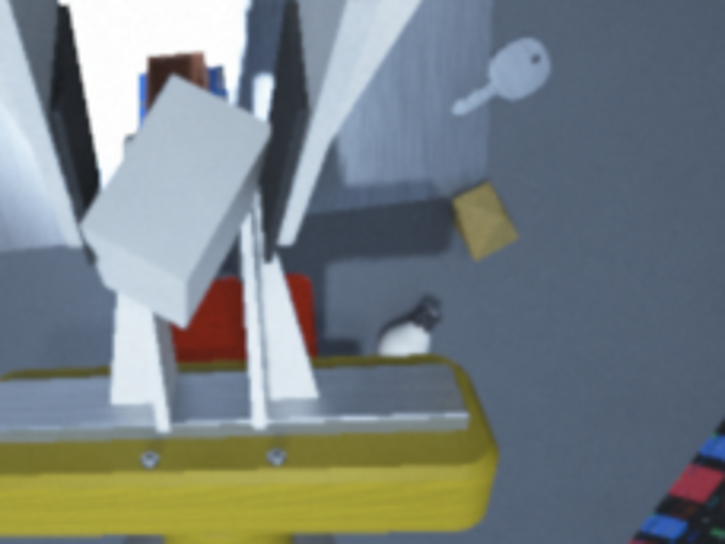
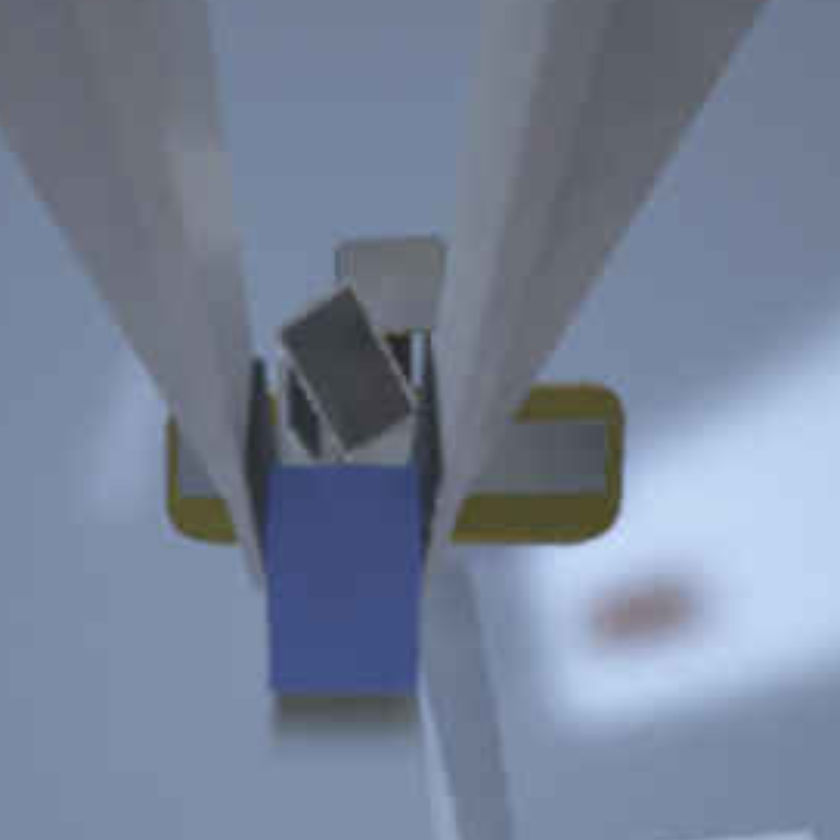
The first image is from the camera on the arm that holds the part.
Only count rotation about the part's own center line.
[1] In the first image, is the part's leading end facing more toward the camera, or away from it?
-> Away

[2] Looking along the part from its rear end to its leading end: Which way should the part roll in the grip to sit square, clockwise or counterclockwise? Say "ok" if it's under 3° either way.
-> Counterclockwise

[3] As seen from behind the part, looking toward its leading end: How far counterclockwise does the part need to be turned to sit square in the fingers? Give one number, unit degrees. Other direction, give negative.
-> 29.3

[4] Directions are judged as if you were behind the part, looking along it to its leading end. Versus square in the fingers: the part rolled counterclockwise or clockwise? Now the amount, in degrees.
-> Clockwise, 29.3°
